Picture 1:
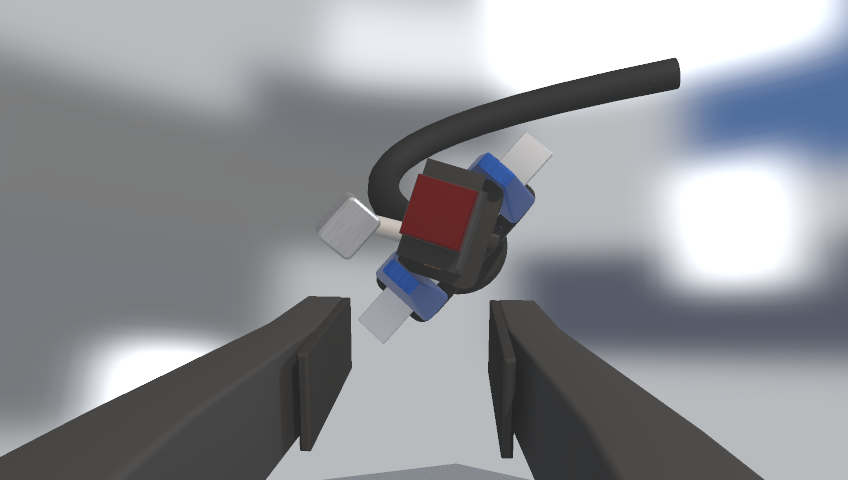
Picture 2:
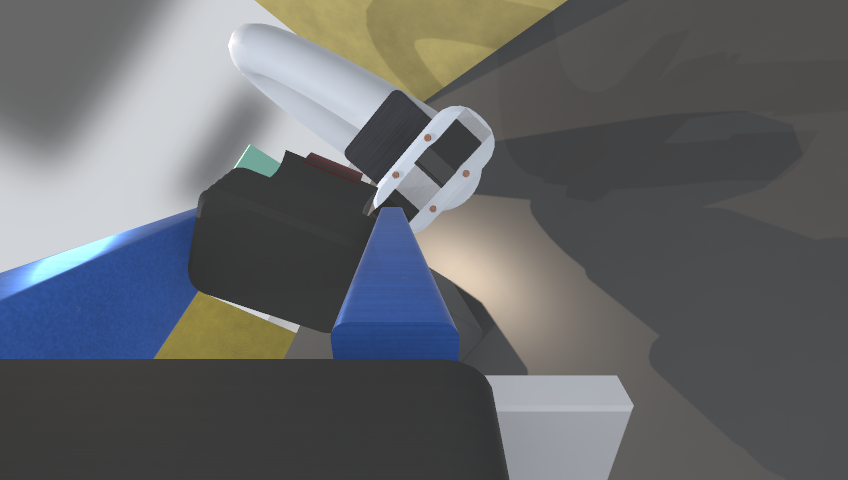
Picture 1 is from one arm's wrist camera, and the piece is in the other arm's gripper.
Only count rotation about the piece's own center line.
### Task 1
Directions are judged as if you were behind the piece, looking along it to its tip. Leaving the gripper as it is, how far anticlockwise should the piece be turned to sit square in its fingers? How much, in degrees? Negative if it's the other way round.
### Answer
24
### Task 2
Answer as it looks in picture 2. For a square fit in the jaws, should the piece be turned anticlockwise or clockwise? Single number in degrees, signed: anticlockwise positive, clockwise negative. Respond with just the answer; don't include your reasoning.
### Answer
24
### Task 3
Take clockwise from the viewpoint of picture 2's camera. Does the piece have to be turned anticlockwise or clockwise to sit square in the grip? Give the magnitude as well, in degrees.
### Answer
24° anticlockwise
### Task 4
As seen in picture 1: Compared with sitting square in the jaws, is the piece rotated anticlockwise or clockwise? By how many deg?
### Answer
24° anticlockwise
